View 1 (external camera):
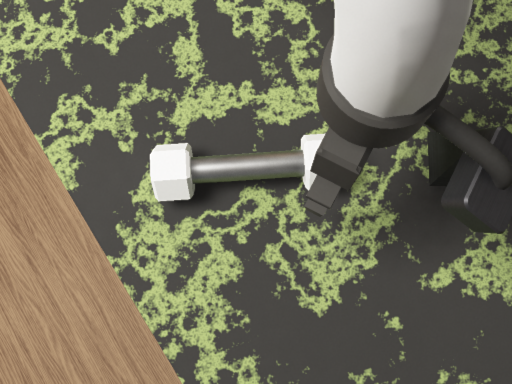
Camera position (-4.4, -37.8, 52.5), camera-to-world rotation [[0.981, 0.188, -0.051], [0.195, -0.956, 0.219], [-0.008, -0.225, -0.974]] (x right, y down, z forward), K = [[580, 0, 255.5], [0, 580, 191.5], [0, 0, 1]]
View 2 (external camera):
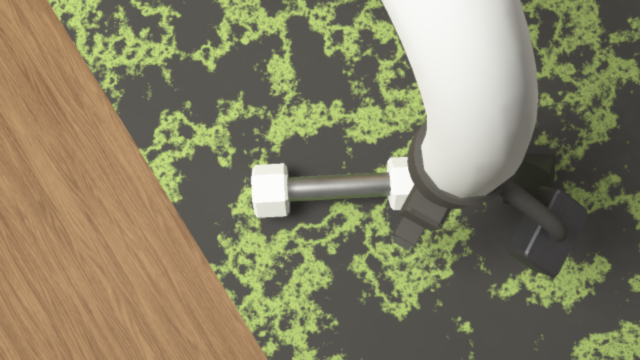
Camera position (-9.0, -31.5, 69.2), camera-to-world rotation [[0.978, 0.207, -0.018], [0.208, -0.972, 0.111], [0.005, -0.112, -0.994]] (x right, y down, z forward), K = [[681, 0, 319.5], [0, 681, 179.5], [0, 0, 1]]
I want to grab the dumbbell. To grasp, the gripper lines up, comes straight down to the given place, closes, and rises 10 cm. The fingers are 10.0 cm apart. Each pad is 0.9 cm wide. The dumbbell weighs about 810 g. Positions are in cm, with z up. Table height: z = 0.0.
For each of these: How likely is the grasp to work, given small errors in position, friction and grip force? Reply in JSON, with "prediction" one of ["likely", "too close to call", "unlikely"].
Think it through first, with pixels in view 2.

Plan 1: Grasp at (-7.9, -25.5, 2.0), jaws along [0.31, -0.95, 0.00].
Open fingertips: (334, 149) and (345, 250)
Their height above the table: 2.0 cm
Way in: clear.
The fingers overlap it by 1.4 cm from their tips.
Width at the pads: 2.4 cm
Once gripped, the pads press on it head-on.
Weight: about 810 g
Center of mass: (338, 186), 0.1 cm horizontally from the middle of where it's gripped
The pads can hold that.
Answer: {"prediction": "likely"}
